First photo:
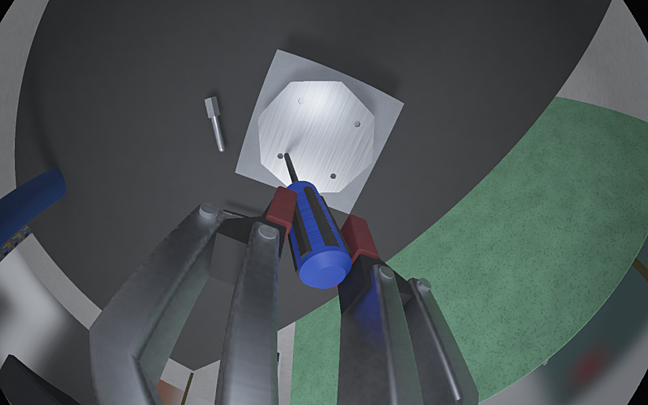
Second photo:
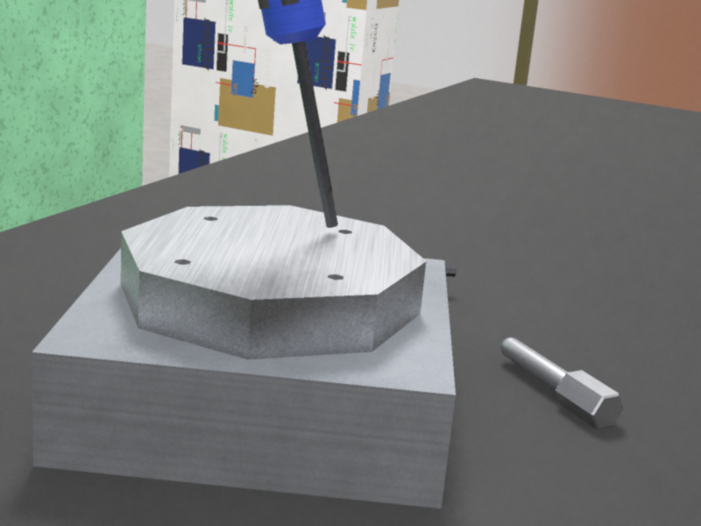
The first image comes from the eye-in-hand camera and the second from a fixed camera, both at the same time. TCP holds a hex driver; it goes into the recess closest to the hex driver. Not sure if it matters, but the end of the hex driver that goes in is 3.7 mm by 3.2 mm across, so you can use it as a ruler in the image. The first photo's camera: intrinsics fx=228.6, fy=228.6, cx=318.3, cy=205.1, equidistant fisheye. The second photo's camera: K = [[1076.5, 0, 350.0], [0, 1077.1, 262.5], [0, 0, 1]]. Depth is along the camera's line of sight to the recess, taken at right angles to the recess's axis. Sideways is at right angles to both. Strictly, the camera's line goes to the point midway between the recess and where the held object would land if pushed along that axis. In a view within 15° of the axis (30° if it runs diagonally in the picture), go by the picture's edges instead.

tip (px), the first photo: (286, 155)
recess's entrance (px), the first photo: (280, 156)
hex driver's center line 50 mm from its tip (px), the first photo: (298, 191)
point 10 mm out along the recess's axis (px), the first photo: (278, 159)
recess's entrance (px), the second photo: (345, 231)
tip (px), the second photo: (332, 226)
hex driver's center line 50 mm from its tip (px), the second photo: (299, 48)
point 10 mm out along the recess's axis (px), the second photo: (348, 197)
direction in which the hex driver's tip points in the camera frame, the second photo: [0.17, 0.94, 0.28]
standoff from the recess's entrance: 2.1 mm
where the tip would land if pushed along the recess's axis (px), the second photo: (331, 233)
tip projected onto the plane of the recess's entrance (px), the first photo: (286, 154)

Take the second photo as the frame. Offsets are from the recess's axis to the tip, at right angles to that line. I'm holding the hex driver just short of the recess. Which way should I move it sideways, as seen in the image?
Right.

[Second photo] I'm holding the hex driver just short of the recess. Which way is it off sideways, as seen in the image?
Left.

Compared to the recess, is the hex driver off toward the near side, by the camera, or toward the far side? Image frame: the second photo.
Toward the near side, 2.6 mm.

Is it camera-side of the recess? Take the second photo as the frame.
Yes.

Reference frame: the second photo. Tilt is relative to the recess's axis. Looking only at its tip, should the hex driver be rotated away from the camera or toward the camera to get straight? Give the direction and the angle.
Away from the camera, 2°

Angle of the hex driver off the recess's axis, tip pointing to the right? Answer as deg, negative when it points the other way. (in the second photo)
15

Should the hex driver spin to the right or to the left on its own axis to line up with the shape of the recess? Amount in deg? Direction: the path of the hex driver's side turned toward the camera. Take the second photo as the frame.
Unclear from this view: somewhere between 26° left and 10° right. A closer look or another angle would help.

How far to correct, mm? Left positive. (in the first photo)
3.1 mm
